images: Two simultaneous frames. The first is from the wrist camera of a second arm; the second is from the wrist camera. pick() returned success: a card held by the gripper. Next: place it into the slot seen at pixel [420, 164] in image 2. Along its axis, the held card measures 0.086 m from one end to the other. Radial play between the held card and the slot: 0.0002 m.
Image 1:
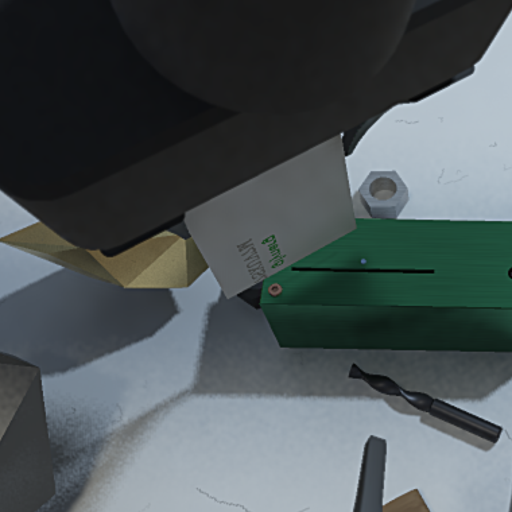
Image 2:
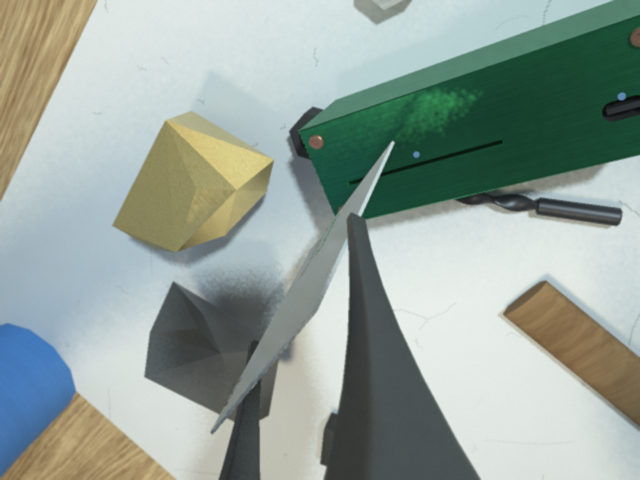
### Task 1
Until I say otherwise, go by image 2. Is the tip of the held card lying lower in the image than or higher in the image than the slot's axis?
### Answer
Lower
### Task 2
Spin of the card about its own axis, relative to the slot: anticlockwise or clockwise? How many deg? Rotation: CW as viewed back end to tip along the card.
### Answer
Anticlockwise, 35°
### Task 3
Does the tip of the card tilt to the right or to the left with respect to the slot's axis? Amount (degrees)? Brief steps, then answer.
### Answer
Tip at (349, 200)
50 mm back along its center line: (305, 285)
If it were straight, that would be at (294, 276)
The difference has a component of 11.1 px to the right
At about 3.49 px/mm, that's 11.1 / 3.49 = 3.2 mm
Its back end leans asin(3.2 / 50) = 4° that way, so its tip points to the left
Answer: Left, 4°
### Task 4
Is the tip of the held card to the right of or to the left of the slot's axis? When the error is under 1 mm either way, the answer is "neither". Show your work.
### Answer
Tip at (349, 200), slot at (420, 164)
Gap along the axis ≈ 10.0 mm
Pushed straight in, it lands at (357, 189)
Its miss has a component of 60.8 px to the left
Scale that way ≈ 2.84 px/mm
Offset = 60.8 / 2.84 = 21.4 mm
Answer: Left
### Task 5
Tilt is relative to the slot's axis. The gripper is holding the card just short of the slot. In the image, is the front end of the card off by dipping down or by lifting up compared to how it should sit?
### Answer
up
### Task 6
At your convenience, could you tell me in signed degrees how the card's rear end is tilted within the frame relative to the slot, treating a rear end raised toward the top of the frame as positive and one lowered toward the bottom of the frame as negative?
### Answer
-3°
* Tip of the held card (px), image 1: (293, 262)
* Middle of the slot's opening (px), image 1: (362, 270)
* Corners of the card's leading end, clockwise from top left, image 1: (230, 295), (352, 228), (353, 230), (231, 297)
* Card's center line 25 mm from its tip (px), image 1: (282, 231)
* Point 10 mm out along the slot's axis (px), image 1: (359, 257)
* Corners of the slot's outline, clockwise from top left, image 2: (350, 181), (498, 140), (499, 144), (351, 185)
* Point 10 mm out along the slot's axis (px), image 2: (413, 175)
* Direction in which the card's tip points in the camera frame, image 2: [0.29, -0.52, 0.80]
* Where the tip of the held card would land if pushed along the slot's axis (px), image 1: (297, 275)
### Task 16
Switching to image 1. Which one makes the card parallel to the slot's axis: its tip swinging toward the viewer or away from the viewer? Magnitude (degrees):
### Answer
Toward, 5°
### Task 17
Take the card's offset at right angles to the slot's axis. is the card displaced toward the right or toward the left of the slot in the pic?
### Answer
toward the left
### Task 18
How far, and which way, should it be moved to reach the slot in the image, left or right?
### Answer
24.1 mm right
